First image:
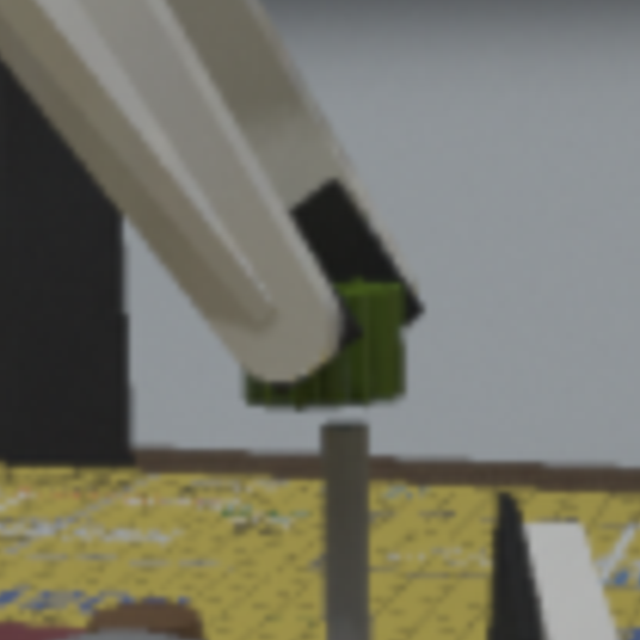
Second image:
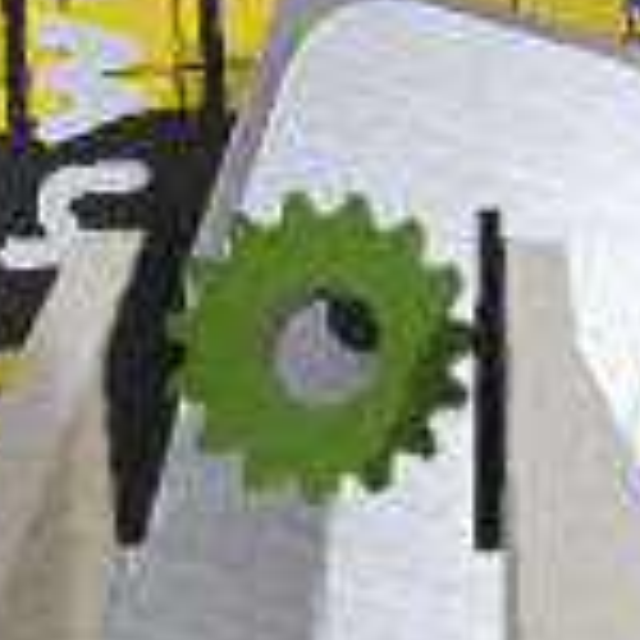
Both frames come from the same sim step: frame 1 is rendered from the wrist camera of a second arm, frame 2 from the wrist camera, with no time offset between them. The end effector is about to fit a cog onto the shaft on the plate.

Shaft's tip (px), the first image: (344, 425)
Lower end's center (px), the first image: (324, 397)
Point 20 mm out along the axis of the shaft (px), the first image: (342, 268)
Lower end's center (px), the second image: (332, 356)
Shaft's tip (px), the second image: (366, 312)
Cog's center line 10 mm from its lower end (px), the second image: (324, 348)
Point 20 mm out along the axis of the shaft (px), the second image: (351, 283)
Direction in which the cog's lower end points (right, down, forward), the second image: [-0.01, 0.12, 0.99]
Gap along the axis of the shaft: 3 mm
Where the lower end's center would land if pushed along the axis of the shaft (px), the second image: (335, 359)
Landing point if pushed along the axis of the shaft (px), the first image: (325, 421)

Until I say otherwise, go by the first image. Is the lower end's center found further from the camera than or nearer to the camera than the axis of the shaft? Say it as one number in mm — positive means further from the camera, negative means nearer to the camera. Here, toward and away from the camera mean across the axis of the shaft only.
3
